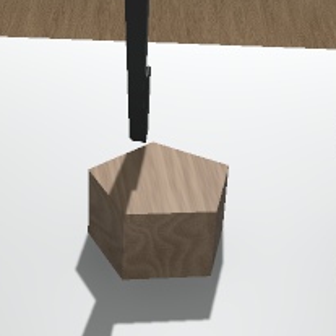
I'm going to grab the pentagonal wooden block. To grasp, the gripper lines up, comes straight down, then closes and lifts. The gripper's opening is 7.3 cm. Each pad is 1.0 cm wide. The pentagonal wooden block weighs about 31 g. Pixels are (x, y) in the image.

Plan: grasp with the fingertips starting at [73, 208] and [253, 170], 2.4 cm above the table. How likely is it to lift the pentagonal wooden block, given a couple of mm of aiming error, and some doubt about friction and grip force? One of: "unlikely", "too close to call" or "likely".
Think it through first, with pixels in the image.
Way in: clear.
The fingers overlap it by 0.4 cm from their tips.
Width at the pads: 4.9 cm
Once gripped, the pads press on it head-on.
Weight: about 31 g
Center of mass: [160, 211], 0.3 cm horizontally from the middle of where it's gripped
The pads can hold that.
Answer: likely
